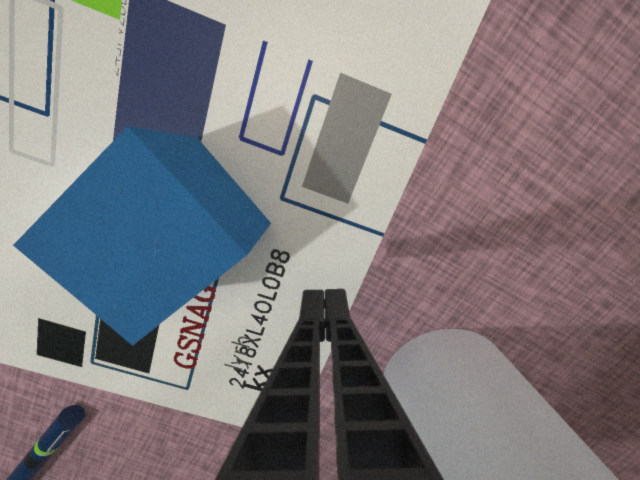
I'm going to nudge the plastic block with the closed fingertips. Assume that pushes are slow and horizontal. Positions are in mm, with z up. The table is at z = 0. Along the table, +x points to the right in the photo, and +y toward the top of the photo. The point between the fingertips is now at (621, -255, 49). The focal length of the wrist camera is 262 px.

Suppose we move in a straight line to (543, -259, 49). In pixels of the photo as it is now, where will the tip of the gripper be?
(157, 306)

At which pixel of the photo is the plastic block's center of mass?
(167, 232)

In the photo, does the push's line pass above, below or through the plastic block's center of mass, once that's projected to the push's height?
Below it

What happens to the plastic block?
It slides, and turns clockwise by about 20° (seen from above).

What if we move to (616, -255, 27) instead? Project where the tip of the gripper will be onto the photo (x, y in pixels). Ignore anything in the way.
(314, 278)

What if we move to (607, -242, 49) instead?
(292, 273)
